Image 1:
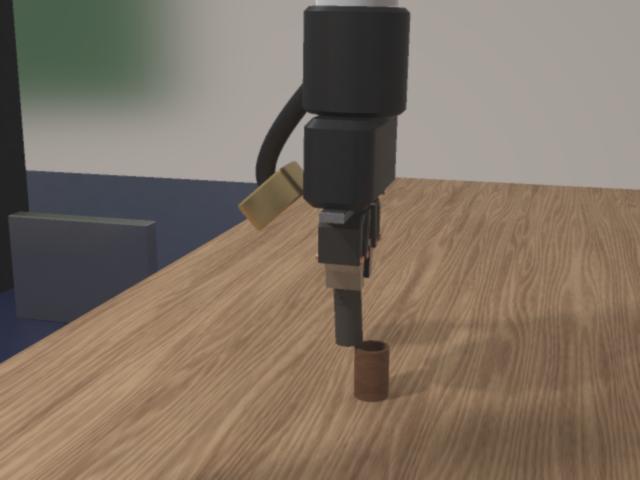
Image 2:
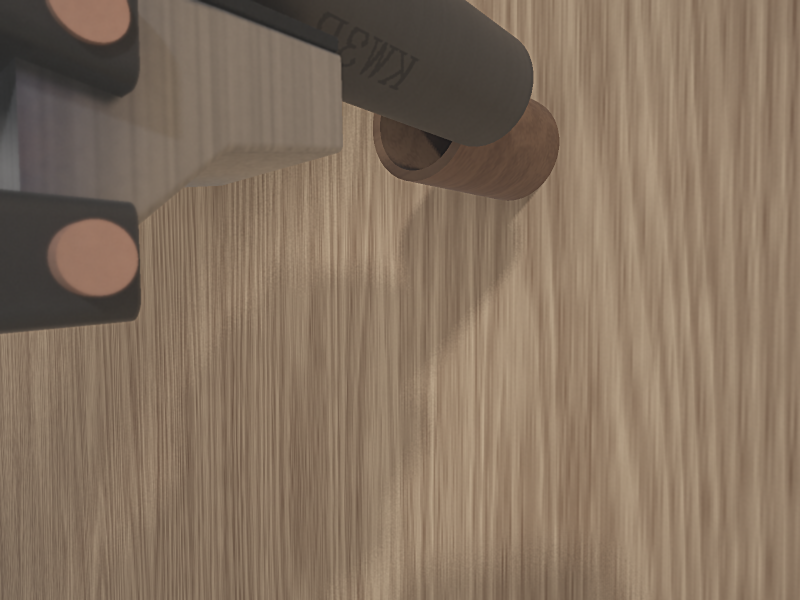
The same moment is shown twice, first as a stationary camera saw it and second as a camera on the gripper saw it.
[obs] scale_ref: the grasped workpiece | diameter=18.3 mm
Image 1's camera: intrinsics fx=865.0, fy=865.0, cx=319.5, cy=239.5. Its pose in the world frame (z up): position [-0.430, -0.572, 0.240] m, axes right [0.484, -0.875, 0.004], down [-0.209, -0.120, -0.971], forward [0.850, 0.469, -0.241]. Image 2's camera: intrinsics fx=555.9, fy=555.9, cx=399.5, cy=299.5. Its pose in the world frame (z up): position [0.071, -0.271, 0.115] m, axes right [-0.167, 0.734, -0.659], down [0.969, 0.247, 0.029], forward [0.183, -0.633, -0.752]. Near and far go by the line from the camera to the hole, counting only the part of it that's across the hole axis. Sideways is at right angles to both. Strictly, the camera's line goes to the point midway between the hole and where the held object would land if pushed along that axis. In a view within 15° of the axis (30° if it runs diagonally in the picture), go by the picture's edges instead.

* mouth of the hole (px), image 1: [372, 346]
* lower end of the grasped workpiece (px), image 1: [349, 342]
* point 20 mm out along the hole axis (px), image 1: [372, 317]
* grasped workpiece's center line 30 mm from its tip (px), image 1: [347, 299]
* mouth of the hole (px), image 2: [417, 117]
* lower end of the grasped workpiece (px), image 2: [483, 90]
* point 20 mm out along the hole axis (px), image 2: [337, 90]
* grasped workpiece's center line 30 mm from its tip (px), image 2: [359, 24]
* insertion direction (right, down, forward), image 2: [0.66, -0.03, 0.75]
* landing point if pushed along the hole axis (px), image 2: [488, 93]
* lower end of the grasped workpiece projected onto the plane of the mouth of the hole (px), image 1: [349, 344]
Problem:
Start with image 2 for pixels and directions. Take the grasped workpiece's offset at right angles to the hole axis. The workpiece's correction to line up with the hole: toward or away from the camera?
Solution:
Away
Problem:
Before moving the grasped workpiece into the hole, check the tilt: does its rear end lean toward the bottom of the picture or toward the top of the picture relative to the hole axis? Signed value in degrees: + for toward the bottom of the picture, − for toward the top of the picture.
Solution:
-1
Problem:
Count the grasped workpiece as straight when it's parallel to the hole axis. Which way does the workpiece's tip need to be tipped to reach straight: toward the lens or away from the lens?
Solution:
Toward the lens, by 2°.
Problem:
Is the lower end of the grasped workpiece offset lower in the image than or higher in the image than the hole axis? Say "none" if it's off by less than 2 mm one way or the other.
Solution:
higher
